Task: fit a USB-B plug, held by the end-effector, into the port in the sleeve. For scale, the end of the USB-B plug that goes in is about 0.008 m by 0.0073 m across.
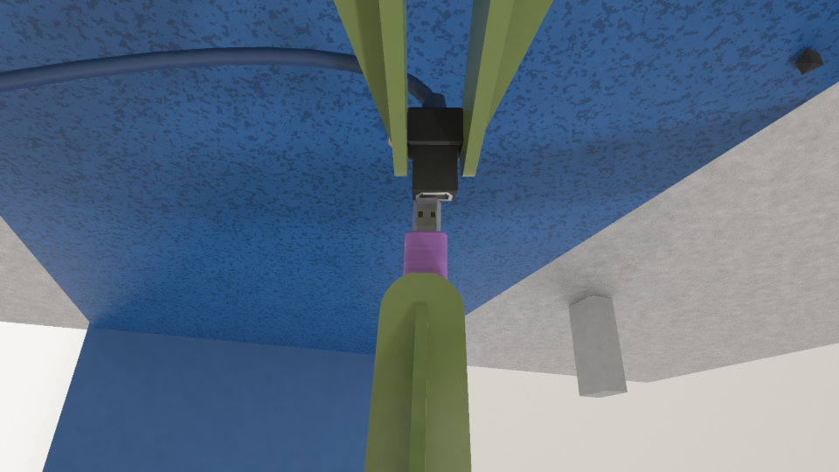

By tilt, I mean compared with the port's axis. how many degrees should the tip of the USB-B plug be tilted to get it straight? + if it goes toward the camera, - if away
+18°

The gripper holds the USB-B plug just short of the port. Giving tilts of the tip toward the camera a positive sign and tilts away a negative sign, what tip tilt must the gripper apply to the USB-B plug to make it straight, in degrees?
+18°

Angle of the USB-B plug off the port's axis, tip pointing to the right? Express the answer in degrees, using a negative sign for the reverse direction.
1

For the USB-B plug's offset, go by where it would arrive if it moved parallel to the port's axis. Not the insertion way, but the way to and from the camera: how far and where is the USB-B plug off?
4 mm too far from the camera

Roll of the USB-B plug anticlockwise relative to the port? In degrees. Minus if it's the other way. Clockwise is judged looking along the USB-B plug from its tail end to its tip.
2
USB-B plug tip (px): (427, 203)
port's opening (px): (434, 196)
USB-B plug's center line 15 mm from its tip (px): (426, 249)
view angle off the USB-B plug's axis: 60°
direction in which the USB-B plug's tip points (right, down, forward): [0.03, -0.89, 0.45]
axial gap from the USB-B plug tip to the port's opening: 1 mm
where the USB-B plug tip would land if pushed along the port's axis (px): (427, 199)
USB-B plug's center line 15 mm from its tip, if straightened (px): (427, 254)
